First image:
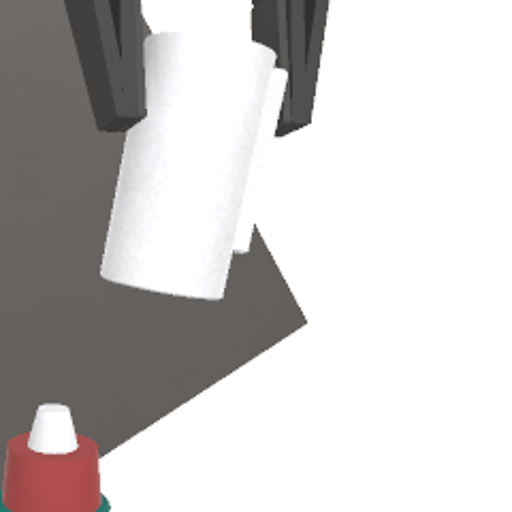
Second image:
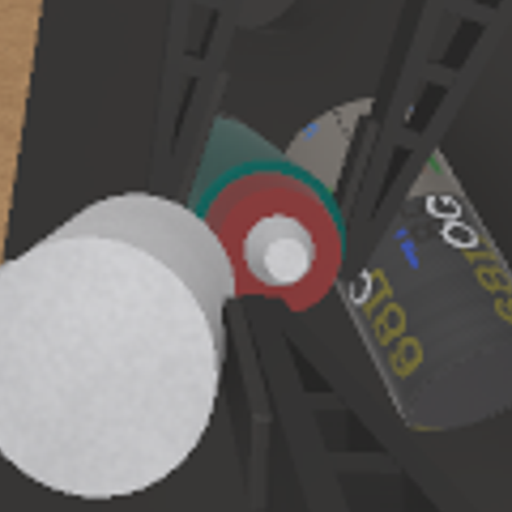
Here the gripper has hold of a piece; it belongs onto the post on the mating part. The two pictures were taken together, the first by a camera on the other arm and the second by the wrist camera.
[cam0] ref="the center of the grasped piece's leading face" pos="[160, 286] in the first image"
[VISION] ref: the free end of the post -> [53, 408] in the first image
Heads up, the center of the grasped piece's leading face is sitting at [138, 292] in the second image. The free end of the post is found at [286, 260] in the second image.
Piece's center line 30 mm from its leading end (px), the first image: [202, 83]
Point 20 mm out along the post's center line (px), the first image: [56, 275]
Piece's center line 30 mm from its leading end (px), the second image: [98, 353]
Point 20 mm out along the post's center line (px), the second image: [317, 297]
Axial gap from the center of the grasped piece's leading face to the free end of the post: 17.9 mm
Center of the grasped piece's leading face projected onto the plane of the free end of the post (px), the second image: [130, 259]
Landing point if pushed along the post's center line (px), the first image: [154, 400]
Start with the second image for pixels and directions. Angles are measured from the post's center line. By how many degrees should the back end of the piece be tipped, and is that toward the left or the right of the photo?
9°, toward the right.
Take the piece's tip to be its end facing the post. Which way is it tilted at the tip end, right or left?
right
